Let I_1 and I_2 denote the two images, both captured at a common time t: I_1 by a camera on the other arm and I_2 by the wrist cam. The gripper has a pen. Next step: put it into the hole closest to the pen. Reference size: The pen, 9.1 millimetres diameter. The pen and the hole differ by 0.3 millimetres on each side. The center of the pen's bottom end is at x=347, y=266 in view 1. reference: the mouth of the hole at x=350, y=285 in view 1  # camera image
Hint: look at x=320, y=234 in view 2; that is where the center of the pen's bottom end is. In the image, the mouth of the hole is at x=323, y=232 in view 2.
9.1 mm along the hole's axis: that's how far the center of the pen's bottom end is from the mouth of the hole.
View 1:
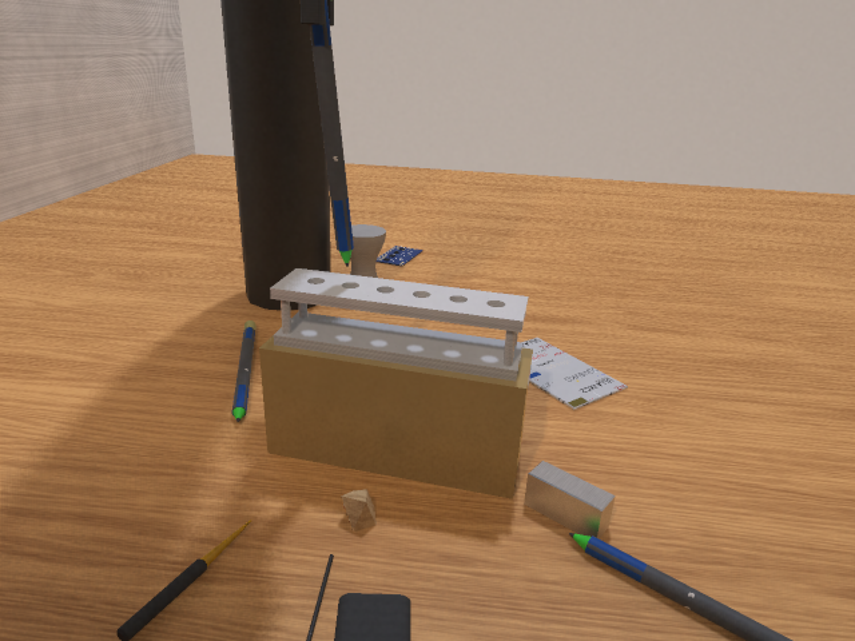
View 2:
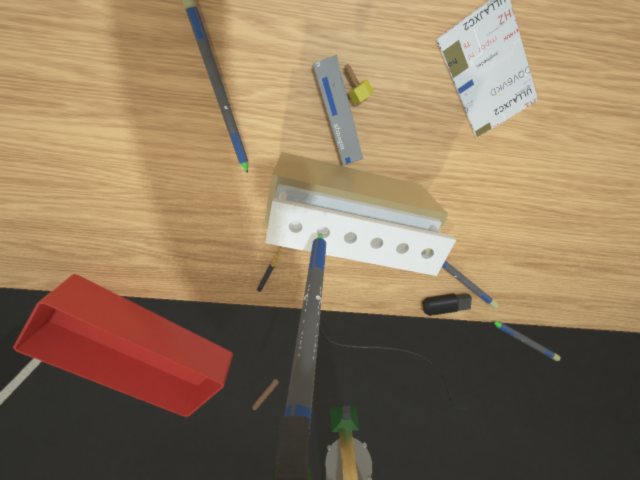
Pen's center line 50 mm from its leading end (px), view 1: x=336, y=175
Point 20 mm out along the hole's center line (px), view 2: x=324, y=247
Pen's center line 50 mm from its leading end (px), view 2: x=313, y=287
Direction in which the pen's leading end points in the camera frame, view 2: [0.07, -0.56, 0.82]
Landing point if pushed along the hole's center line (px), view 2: x=320, y=227
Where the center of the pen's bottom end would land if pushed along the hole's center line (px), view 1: x=347, y=282
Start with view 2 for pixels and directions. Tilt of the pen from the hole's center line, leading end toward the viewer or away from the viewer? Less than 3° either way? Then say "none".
Toward
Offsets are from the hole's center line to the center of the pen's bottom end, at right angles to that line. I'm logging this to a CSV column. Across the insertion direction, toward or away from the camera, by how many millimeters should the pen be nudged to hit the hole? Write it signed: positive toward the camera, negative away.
-4.1
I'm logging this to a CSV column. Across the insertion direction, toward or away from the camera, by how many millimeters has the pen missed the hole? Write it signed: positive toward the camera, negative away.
4.1
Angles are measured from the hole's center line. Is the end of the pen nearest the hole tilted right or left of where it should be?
right
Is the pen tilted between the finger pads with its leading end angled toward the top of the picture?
Yes
